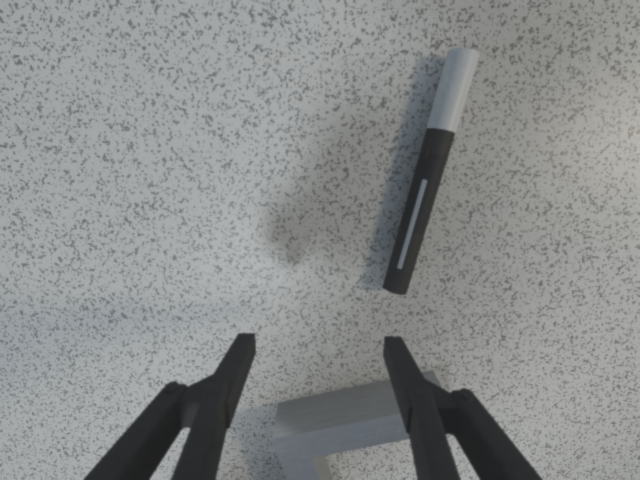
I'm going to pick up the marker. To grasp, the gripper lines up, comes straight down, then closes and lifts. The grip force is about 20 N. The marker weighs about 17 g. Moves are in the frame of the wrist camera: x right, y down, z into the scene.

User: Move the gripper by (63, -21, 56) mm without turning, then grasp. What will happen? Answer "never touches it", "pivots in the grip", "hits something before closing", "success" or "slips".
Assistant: success

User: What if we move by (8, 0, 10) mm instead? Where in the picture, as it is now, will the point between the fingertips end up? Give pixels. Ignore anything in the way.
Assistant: (335, 338)

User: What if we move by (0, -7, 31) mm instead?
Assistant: (320, 313)

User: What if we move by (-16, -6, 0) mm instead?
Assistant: (285, 331)
